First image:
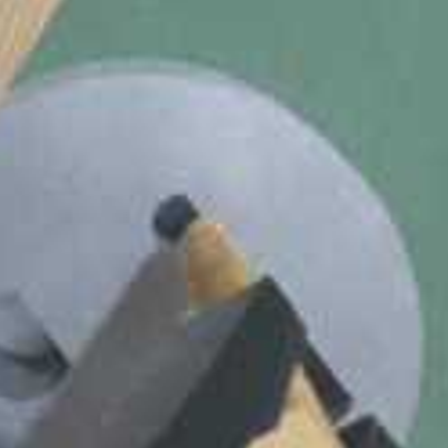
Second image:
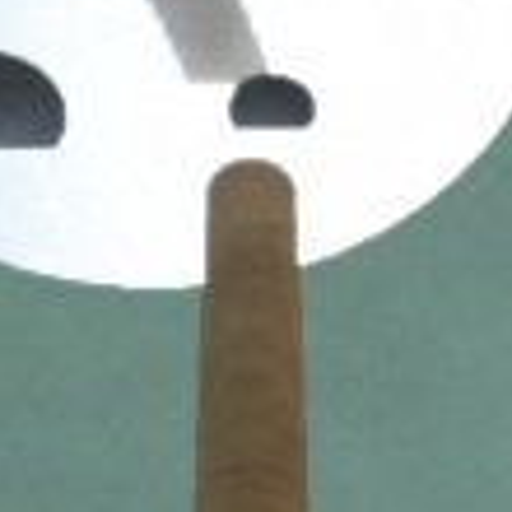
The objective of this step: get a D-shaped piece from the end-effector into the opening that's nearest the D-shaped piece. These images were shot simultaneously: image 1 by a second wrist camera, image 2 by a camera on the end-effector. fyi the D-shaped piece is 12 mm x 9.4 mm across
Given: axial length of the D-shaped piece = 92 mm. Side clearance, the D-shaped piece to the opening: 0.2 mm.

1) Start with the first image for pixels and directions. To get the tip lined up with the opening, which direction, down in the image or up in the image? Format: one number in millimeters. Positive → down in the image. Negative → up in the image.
-0.9
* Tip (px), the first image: (213, 250)
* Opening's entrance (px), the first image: (184, 227)
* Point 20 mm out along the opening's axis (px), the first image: (192, 253)
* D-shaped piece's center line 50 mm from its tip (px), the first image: (249, 339)
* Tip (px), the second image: (251, 193)
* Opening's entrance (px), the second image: (272, 109)
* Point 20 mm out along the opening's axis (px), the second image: (273, 198)
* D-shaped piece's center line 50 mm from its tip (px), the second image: (251, 480)
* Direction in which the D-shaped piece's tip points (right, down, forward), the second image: [0.00, -0.79, 0.61]
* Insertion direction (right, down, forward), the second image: [0.00, -0.79, 0.61]
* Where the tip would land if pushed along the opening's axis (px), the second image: (251, 126)
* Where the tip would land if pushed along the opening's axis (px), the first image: (205, 230)

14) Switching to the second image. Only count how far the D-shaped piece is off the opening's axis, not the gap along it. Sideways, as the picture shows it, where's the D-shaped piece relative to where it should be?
Too far left

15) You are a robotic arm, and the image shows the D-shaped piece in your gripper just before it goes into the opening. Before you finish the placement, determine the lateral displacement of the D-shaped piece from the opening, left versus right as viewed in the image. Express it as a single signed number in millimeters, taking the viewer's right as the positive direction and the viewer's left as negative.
-2.8 mm
